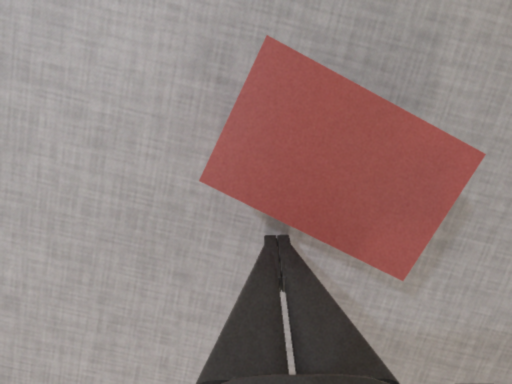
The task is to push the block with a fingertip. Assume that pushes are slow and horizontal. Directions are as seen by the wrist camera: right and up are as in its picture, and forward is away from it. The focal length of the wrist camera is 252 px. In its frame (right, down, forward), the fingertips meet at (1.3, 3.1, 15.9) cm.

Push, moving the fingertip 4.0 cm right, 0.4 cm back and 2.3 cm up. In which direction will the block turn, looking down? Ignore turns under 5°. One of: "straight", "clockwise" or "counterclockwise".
counterclockwise
